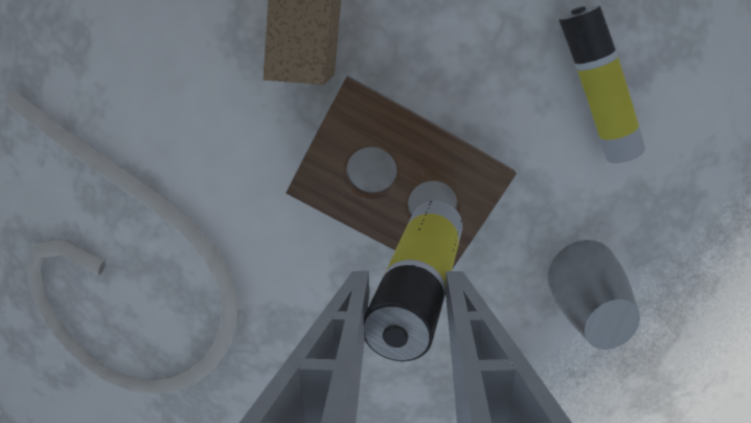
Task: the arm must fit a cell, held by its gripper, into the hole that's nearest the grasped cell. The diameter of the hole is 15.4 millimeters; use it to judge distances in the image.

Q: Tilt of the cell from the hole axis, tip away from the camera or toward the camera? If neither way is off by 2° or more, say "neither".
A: neither
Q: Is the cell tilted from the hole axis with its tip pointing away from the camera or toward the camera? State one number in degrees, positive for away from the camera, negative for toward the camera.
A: -1
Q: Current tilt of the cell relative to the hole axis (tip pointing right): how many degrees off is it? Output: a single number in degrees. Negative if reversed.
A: 12
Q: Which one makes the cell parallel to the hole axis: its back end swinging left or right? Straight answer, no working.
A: Right
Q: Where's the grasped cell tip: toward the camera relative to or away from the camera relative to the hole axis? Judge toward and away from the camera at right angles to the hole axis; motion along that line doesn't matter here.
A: Toward
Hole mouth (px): (432, 205)
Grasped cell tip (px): (436, 224)
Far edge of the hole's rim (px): (435, 228)
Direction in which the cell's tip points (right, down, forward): [0.25, -0.39, 0.89]
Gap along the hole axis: 0.0194 m
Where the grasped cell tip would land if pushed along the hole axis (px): (433, 199)
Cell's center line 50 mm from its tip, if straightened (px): (449, 328)
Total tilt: 12°
